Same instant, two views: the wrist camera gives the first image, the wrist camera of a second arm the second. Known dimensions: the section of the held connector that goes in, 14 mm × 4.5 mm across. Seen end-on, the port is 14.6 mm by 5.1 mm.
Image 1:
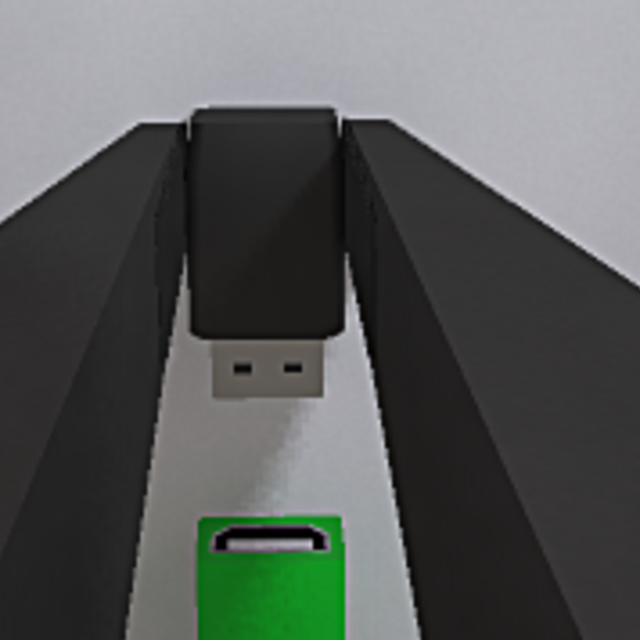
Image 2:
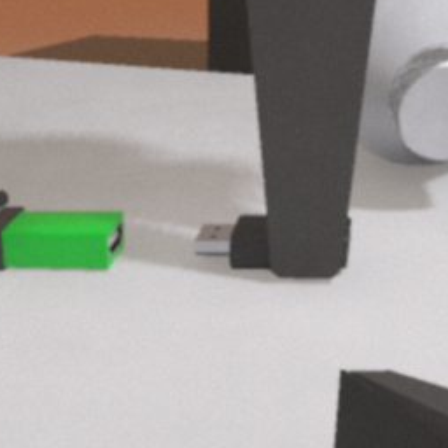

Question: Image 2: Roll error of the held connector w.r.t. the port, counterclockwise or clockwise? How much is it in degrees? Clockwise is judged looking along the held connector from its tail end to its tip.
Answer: 0°
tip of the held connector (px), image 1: [267, 390]
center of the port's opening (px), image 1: [270, 538]
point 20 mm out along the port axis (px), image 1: [268, 401]
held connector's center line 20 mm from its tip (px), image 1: [265, 242]
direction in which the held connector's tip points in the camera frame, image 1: [0.01, 0.97, 0.26]
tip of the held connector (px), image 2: [198, 241]
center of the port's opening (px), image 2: [115, 239]
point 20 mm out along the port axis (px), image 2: [192, 240]
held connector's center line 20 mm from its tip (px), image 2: [280, 241]
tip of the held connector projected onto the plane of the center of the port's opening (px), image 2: [115, 239]
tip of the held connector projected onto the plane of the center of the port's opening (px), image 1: [270, 538]
